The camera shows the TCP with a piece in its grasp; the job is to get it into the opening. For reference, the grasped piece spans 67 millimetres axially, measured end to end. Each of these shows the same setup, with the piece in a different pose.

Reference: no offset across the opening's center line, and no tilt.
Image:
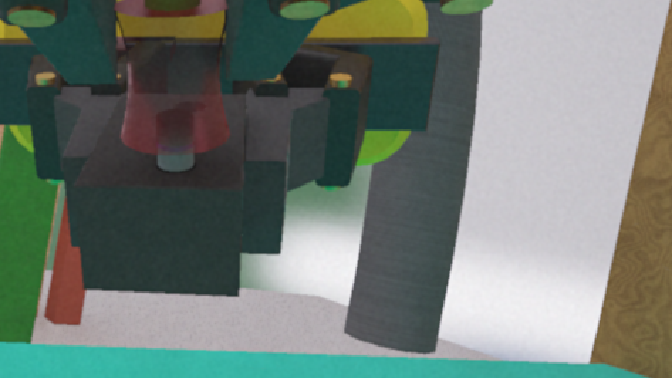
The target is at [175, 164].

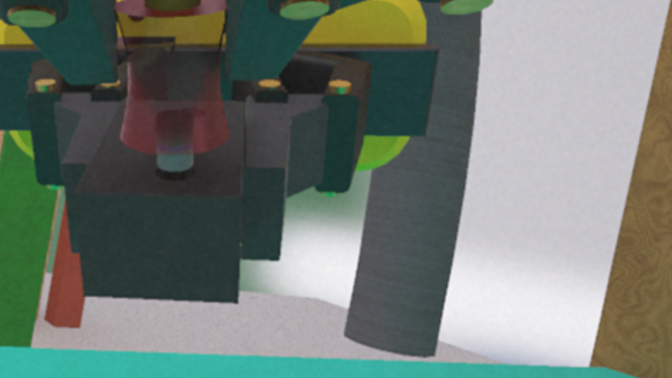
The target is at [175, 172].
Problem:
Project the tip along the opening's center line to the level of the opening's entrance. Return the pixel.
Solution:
[175, 172]

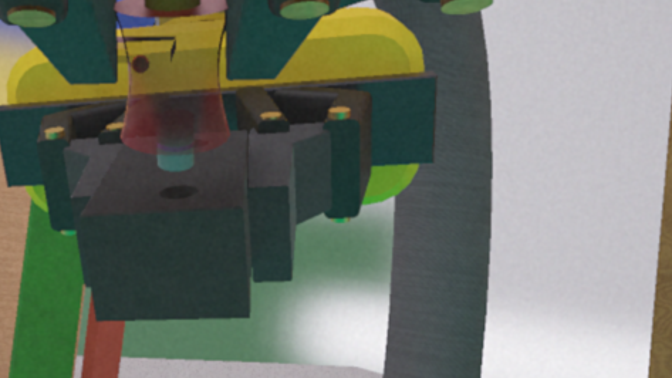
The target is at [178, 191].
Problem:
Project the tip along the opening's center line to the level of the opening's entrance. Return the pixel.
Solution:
[178, 194]

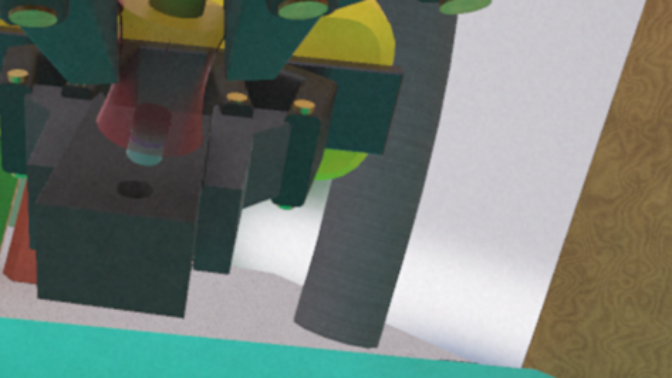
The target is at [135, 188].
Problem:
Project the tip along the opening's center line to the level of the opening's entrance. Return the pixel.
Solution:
[141, 188]

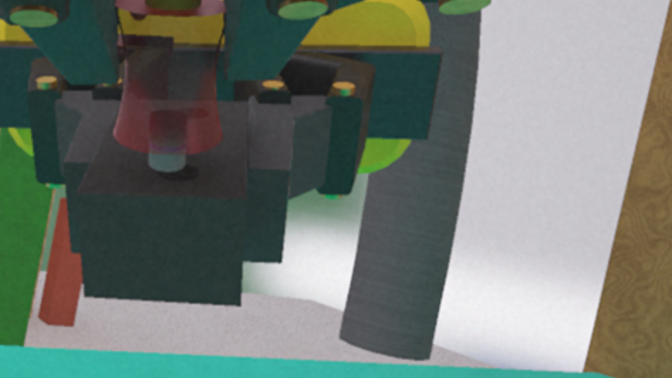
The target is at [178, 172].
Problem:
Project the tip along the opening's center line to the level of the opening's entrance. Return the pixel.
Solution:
[166, 169]

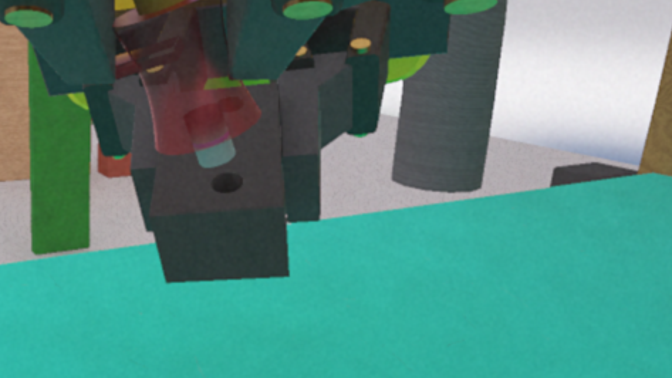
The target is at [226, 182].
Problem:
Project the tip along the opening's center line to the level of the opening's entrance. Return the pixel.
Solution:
[232, 252]

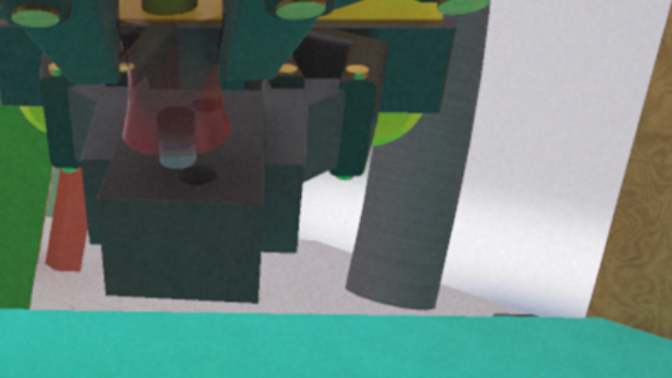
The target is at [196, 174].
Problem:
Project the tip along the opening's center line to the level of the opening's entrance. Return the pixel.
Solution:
[178, 169]

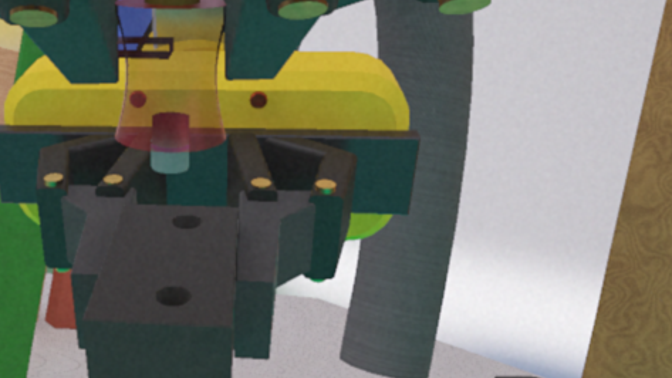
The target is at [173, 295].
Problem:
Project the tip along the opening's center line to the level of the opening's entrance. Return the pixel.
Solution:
[173, 306]
